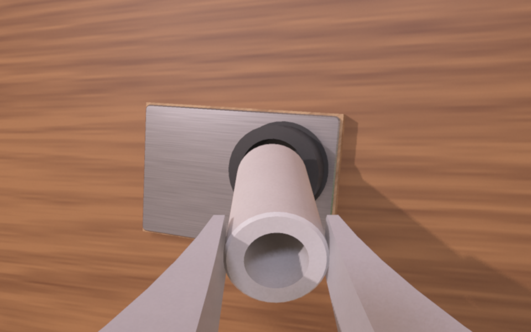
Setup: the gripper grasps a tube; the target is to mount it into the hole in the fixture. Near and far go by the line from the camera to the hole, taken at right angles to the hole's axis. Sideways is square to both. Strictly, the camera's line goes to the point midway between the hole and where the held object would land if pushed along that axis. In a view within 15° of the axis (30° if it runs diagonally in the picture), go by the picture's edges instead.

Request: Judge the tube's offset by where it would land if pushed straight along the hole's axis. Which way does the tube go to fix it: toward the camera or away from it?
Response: Away from the camera, 3.9 mm.

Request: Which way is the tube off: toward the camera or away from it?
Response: Toward the camera, 3.9 mm.

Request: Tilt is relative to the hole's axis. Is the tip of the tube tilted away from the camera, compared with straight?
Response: Yes

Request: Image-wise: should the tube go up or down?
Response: Up

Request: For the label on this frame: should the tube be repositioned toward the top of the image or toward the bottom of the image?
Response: Top

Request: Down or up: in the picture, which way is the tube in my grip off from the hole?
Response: down

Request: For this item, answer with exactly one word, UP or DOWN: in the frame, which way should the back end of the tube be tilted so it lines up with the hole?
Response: UP

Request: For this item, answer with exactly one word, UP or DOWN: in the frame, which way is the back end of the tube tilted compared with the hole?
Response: DOWN
